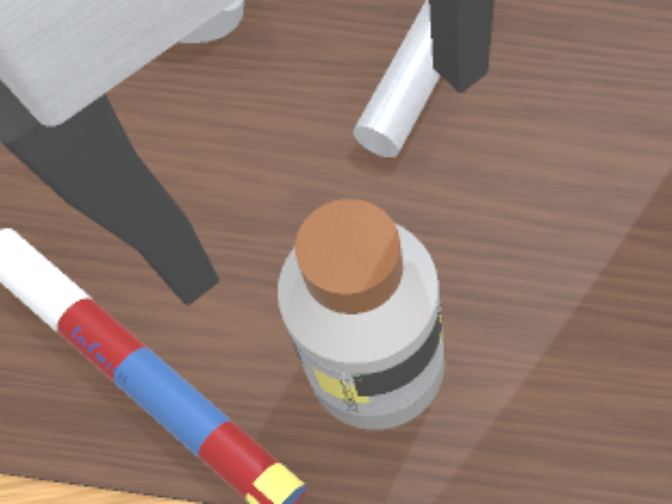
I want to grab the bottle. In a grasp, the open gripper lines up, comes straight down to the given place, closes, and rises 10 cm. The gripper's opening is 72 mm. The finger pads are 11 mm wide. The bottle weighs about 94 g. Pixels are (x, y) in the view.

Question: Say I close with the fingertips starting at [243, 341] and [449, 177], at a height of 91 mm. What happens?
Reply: It's held firmly, and lifts cleanly.
